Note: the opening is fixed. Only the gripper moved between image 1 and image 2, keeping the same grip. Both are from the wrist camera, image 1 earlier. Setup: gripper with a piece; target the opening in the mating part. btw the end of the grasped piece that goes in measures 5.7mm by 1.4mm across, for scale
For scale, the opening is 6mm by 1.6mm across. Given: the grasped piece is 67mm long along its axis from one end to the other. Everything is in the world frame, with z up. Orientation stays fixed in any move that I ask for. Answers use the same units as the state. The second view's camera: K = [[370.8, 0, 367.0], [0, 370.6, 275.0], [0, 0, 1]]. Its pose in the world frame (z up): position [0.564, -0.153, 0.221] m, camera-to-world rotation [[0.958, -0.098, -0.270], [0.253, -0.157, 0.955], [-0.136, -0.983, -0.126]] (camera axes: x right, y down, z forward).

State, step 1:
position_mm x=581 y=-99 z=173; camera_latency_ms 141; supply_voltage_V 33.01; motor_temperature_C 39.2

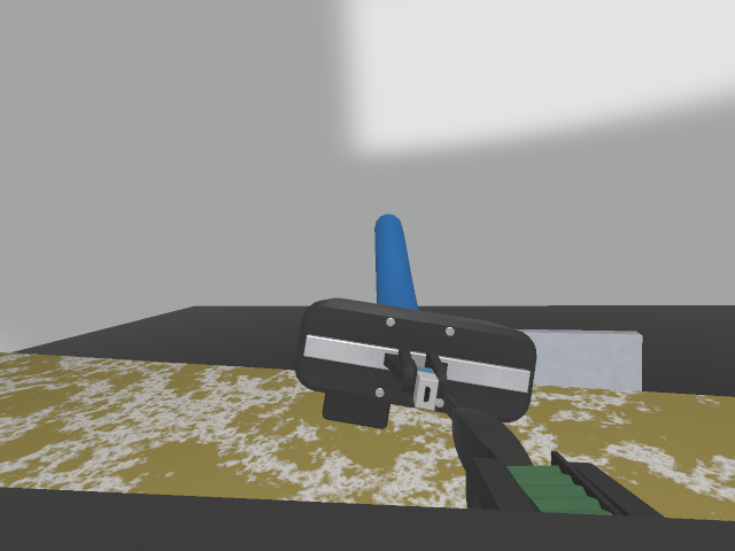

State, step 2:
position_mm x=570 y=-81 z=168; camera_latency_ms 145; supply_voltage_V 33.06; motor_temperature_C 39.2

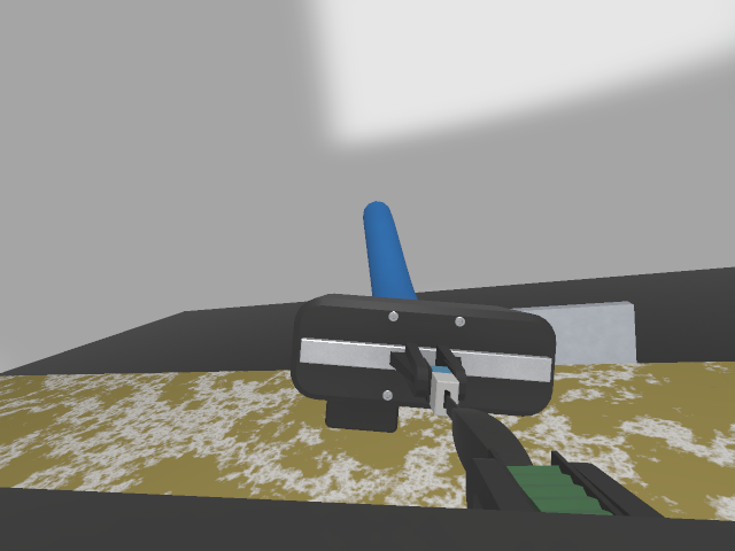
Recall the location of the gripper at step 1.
x=581 y=-99 z=173

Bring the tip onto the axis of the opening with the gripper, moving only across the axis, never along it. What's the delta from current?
x=1 y=0 z=-2
